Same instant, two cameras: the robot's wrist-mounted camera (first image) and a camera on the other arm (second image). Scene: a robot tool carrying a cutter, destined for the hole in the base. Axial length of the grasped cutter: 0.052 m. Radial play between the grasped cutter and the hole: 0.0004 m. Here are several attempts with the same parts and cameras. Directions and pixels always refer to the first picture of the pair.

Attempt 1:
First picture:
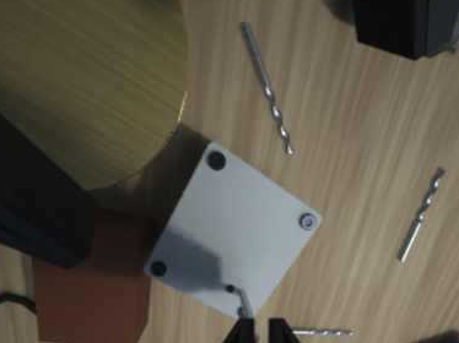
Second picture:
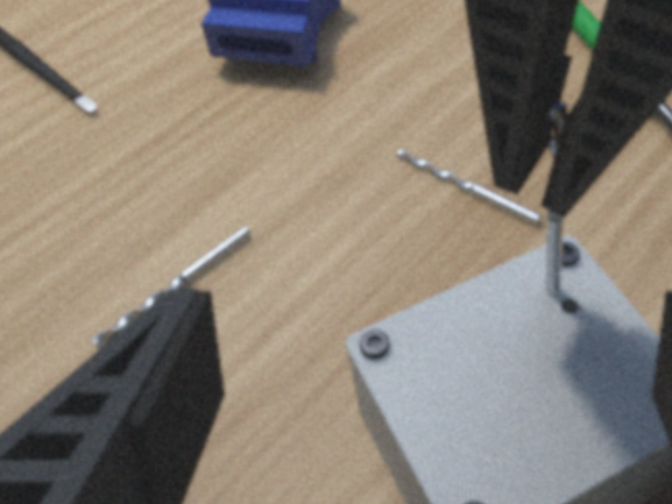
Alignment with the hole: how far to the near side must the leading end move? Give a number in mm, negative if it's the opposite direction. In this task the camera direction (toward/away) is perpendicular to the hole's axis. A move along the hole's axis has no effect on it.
+2.5

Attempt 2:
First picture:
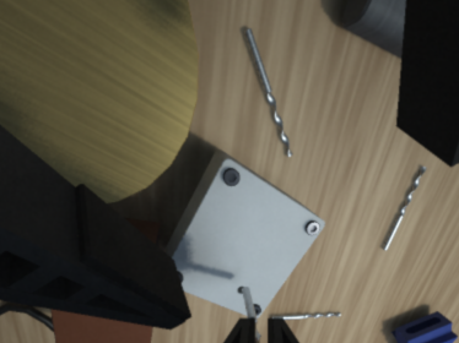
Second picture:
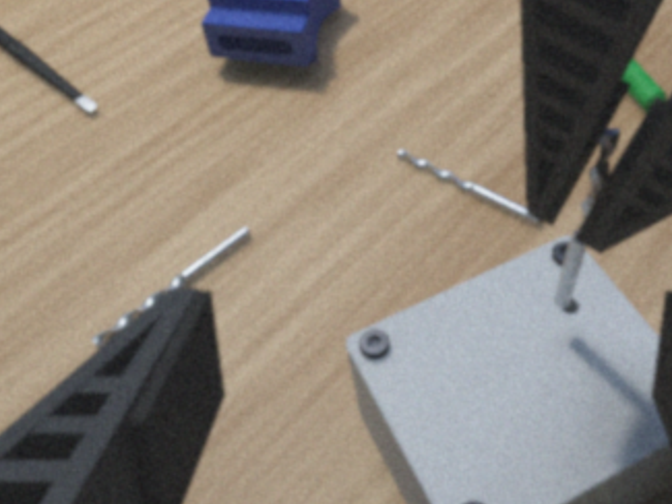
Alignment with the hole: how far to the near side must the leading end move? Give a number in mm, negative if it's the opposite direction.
-5.7
